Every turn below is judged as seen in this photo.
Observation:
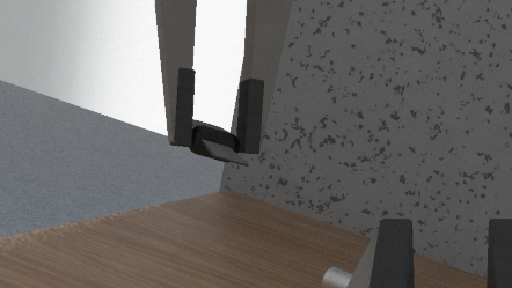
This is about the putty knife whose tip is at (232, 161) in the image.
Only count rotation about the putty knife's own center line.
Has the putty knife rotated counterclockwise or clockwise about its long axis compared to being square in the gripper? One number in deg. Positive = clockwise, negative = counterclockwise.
10
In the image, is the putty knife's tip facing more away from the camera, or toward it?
toward
